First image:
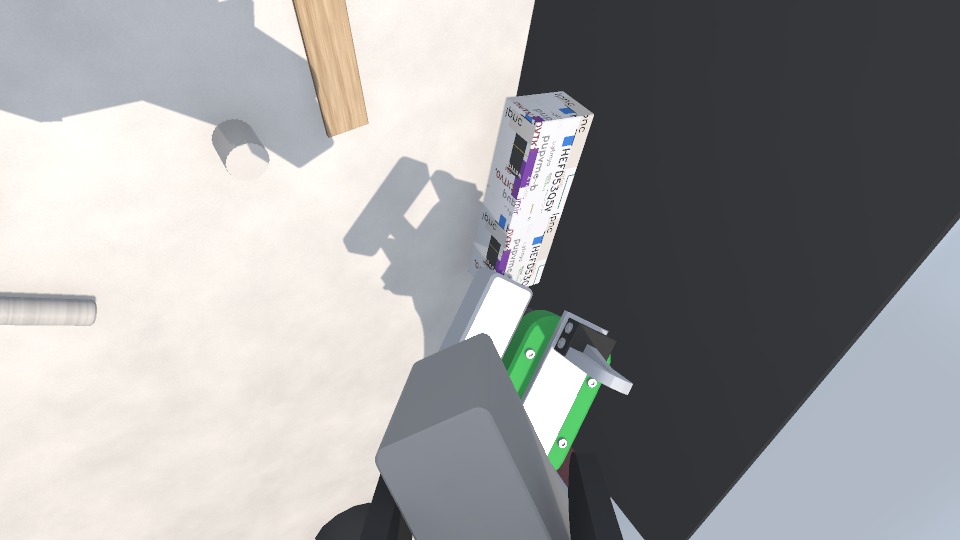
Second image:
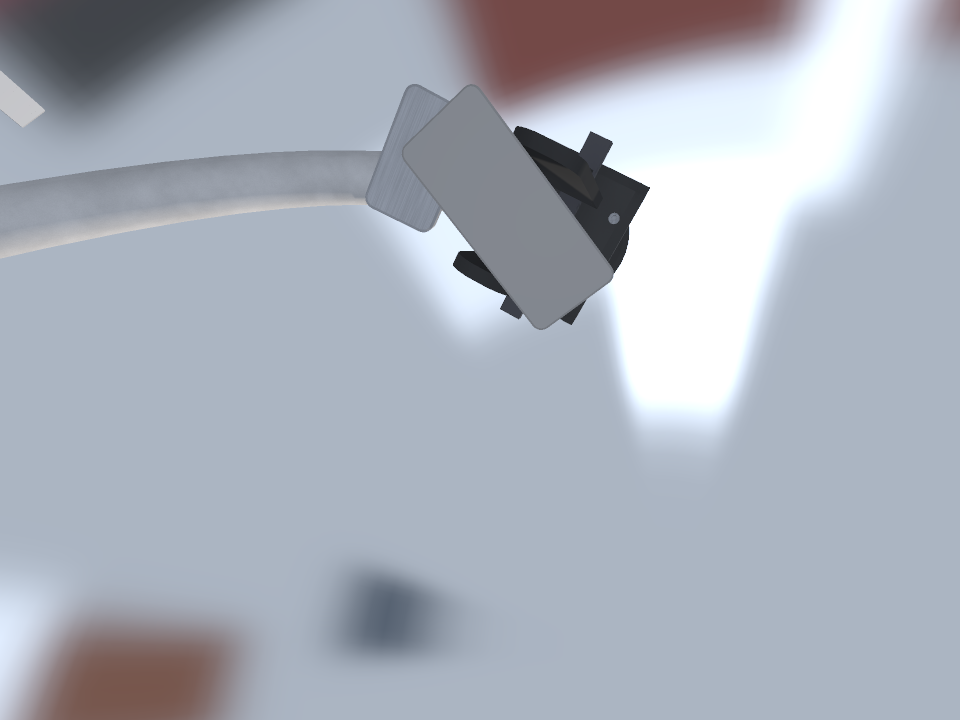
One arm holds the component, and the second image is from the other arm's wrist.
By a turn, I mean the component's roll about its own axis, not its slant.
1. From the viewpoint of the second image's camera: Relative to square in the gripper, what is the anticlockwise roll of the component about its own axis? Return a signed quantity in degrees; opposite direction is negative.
-24.8
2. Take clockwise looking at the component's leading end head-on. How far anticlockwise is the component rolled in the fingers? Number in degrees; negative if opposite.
-24.8
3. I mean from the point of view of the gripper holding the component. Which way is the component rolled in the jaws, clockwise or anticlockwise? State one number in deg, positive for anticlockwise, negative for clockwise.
24.8
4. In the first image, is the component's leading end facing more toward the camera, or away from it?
Away
